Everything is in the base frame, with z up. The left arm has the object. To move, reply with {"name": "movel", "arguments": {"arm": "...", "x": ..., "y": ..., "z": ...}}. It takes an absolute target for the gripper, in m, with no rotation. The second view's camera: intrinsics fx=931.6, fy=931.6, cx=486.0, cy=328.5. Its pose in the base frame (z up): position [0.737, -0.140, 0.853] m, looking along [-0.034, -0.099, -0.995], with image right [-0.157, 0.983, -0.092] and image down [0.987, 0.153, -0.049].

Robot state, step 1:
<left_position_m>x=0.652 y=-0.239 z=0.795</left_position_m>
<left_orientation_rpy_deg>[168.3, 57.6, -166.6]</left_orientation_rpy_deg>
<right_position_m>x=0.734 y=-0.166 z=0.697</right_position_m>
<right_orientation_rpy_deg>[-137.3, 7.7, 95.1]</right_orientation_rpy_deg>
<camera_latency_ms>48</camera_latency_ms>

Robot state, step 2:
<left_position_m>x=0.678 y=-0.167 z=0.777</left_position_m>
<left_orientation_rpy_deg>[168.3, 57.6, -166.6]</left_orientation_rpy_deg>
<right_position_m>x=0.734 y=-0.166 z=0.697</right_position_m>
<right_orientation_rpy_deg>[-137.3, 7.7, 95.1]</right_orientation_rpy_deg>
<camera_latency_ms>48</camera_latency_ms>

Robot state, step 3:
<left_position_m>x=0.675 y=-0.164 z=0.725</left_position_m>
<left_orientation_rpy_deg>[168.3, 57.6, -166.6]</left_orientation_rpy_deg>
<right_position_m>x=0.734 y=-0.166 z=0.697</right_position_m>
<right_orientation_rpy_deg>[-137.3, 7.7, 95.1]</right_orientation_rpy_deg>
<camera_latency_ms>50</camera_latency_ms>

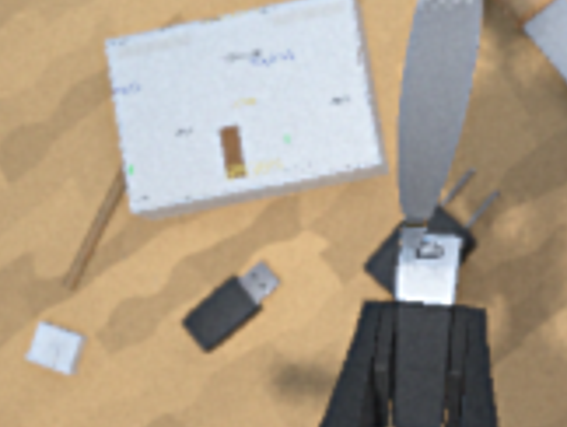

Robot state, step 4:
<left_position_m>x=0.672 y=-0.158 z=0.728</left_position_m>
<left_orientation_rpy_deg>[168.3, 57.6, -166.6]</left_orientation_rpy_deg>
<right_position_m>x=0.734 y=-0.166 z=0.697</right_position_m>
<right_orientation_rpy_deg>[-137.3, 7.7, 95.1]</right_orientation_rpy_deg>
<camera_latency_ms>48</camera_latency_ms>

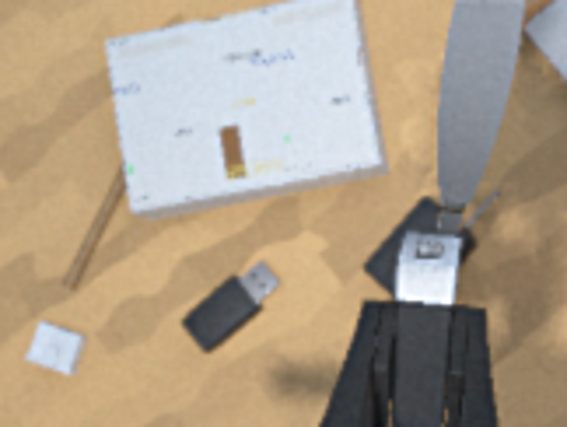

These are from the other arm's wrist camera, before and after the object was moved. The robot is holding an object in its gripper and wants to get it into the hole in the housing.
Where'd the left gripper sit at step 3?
x=0.675 y=-0.164 z=0.725

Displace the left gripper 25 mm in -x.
{"name": "movel", "arguments": {"arm": "left", "x": 0.647, "y": -0.158, "z": 0.728}}
